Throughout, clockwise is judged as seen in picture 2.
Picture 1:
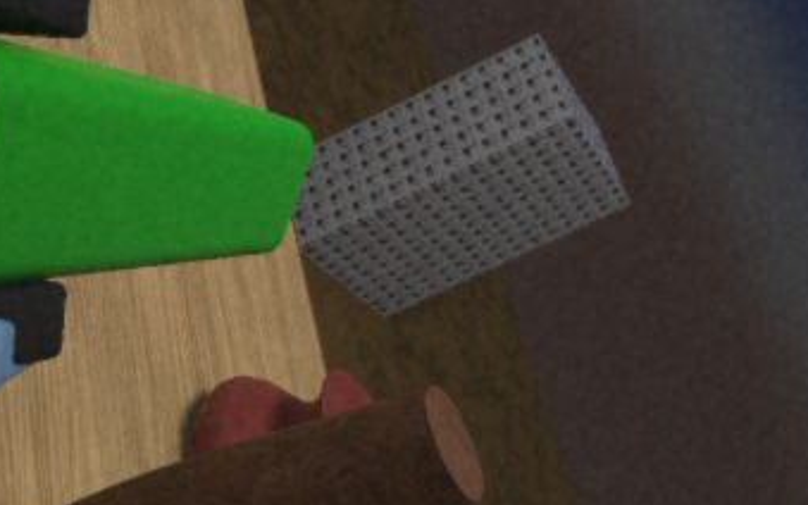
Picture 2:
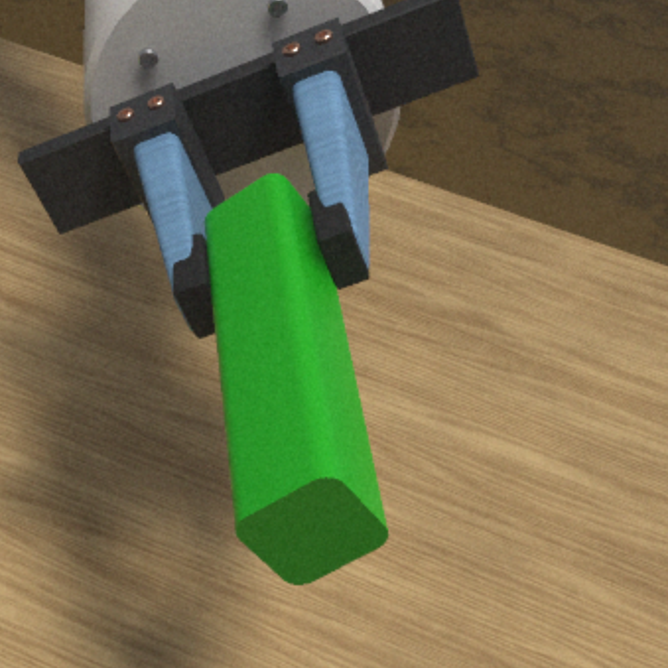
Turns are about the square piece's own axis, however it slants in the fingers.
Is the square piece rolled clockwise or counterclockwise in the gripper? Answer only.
Counterclockwise
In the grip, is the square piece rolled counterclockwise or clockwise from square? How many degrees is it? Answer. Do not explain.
14° counterclockwise
